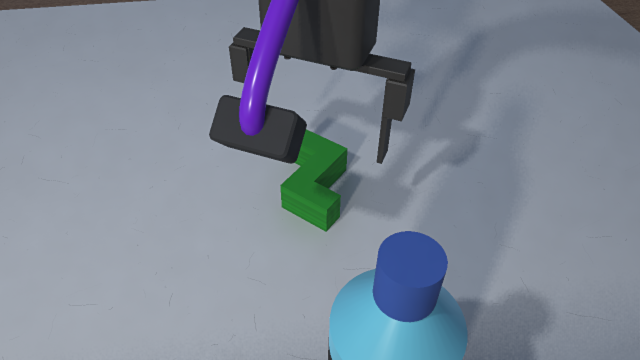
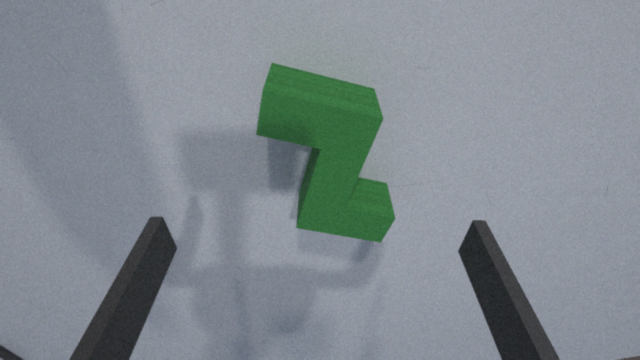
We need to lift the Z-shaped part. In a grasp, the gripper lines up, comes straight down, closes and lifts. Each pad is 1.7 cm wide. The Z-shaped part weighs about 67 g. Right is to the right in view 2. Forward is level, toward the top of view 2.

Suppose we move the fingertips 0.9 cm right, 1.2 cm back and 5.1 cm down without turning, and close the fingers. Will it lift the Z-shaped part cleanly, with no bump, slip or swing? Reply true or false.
true

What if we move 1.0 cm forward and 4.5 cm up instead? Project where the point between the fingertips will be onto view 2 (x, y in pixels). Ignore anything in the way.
[316, 358]

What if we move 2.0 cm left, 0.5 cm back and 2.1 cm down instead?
[270, 200]

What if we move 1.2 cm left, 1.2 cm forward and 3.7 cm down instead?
[291, 144]

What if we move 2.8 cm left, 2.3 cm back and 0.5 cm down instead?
[249, 260]

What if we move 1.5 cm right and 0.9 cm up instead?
[364, 254]

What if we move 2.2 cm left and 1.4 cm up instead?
[247, 267]

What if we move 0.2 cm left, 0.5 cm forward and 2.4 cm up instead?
[309, 285]
